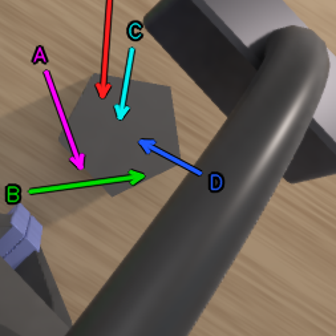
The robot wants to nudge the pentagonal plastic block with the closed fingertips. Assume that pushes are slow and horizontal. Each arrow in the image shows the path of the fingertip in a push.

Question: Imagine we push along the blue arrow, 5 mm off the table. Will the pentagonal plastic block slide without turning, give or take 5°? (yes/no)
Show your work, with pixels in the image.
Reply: The push goes from [199, 173] to [141, 141].
In the image, it goes mostly left.
The center of mass is at [120, 130].
The push's line passes through the center of mass.
Pushing left, through the center of mass, slides it with almost no turn.
Answer: yes
